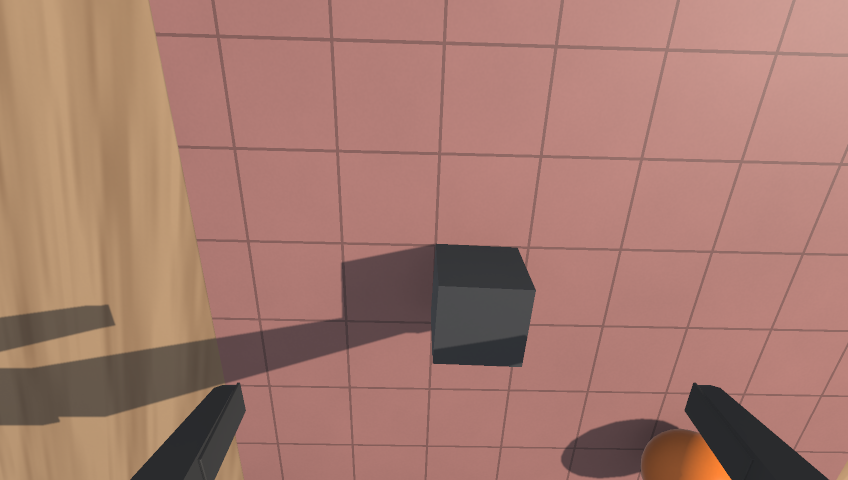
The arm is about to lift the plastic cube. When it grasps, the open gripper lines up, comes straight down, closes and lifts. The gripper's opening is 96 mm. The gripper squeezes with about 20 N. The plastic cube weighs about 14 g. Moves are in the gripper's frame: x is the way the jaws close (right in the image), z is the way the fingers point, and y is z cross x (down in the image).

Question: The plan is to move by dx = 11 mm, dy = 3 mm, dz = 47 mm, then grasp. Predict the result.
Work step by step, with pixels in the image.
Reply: Open fingertips: (333, 294) and (642, 294)
Their height above the table: 4 mm
Way in: clear.
The fingers overlap it by 21 mm from their tips.
Width at the pads: 24 mm
Once gripped, the pads press on it head-on.
Weight: about 14 g
Center of mass: (477, 302), 2 mm horizontally from the middle of where it's gripped
The pads can hold that.
Answer: It's held firmly, and lifts cleanly.

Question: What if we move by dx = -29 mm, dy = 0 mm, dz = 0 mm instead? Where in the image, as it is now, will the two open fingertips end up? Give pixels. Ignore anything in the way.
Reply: (105, 396) and (552, 396)

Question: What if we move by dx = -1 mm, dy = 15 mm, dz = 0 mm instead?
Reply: (250, 447) and (668, 446)

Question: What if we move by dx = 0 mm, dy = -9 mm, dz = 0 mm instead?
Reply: (236, 362) and (699, 363)

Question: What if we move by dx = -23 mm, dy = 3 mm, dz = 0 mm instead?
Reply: (137, 406) and (578, 406)

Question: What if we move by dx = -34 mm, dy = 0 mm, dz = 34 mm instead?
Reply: (164, 307) and (505, 308)
